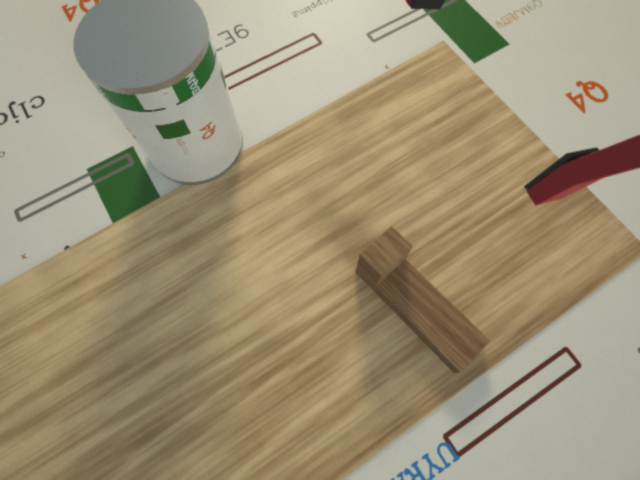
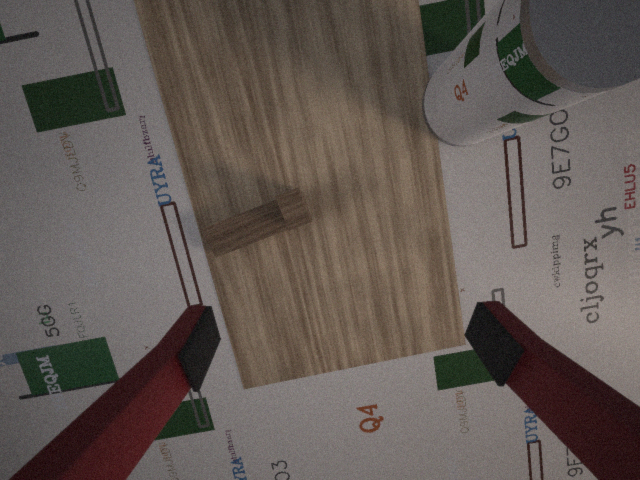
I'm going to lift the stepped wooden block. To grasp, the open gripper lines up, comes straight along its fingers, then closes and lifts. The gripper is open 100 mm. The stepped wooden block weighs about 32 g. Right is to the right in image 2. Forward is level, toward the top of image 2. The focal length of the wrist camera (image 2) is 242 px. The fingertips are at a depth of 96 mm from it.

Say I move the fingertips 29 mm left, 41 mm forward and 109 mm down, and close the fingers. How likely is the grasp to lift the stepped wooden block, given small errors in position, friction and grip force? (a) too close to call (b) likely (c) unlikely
b

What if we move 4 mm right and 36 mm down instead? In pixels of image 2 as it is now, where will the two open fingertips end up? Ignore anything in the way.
[252, 290] and [435, 288]

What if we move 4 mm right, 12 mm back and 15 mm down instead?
[240, 330] and [455, 327]

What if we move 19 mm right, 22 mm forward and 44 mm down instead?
[280, 248] and [457, 246]

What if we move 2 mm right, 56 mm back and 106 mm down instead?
[273, 325] and [389, 323]
